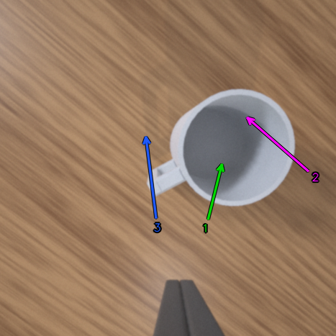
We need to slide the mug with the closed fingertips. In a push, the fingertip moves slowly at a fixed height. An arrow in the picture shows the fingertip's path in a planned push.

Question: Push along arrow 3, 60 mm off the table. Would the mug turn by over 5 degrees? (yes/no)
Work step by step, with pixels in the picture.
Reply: The push goes from (156, 217) to (145, 137).
In the picture, it goes mostly up.
The center of mass is at (210, 149). Projected to the push's height, it's at (215, 150).
The push's line passes left of the center of mass.
Pushing up, left of the center of mass, turns it clockwise.
Answer: yes
